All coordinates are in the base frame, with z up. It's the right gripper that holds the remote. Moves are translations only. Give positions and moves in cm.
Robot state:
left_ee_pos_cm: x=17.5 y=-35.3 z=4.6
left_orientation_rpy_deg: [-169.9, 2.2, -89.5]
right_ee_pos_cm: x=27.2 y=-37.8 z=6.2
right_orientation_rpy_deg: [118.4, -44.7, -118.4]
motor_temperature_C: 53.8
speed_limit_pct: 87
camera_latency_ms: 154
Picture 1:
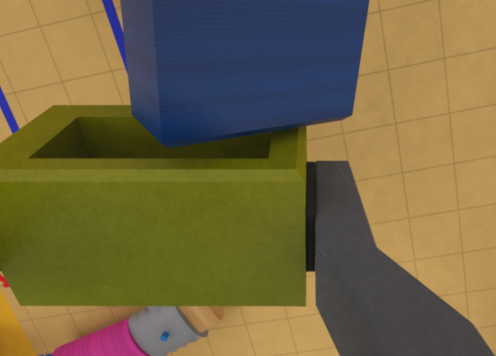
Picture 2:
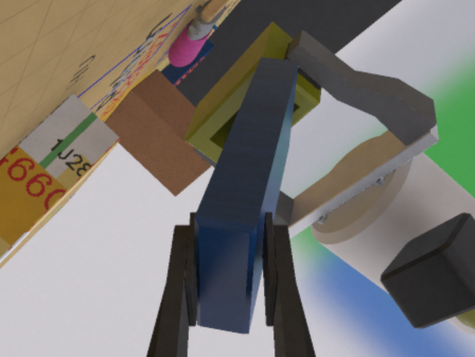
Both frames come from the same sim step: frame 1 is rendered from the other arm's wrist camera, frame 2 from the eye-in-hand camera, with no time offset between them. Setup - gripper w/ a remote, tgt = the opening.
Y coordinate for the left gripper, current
-35.3
